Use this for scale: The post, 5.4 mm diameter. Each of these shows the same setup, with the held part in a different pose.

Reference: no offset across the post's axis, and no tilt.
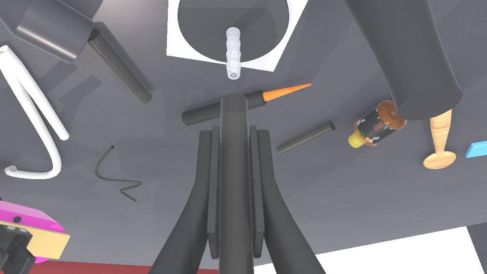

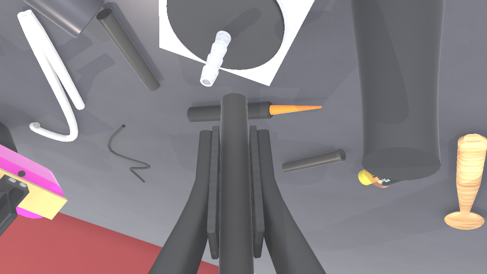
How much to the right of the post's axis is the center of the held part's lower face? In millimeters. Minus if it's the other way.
10
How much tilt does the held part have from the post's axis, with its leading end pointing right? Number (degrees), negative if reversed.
-14
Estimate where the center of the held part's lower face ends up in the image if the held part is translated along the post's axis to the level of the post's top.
[235, 97]

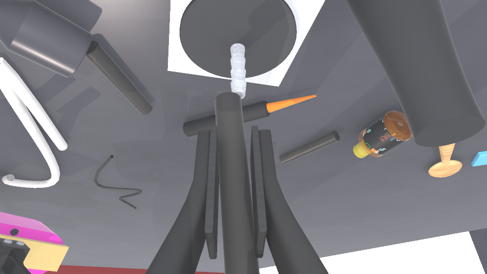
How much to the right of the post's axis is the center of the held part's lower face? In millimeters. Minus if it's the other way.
-4
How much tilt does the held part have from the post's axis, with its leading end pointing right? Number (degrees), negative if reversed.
-4
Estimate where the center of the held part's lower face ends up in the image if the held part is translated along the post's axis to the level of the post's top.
[227, 95]

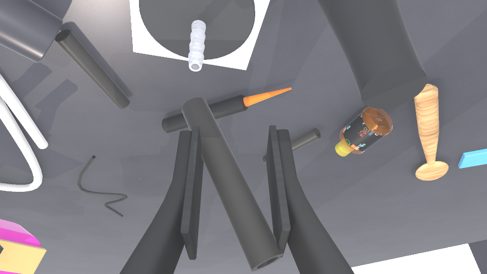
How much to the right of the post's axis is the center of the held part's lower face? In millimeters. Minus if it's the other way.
1
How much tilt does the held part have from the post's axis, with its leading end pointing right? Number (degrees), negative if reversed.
-22
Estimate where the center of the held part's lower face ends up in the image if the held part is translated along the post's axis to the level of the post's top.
[196, 81]

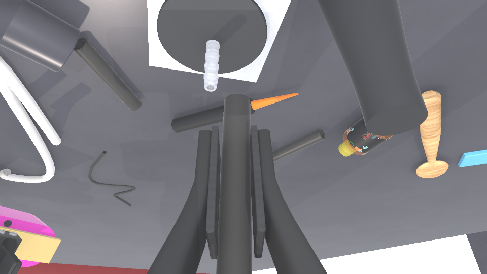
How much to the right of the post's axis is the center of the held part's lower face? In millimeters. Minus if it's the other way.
9
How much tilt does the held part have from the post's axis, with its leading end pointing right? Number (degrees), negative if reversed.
1
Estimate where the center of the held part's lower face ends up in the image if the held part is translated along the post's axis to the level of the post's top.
[237, 82]

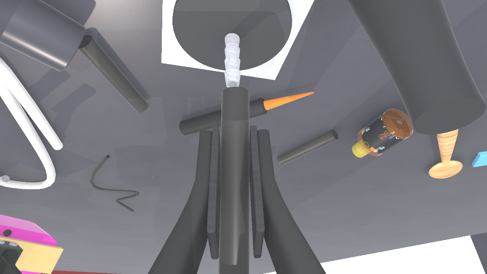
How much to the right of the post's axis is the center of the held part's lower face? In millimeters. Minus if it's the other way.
1
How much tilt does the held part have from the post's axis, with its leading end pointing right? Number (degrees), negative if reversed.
1
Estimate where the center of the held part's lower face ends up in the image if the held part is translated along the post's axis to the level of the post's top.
[235, 82]
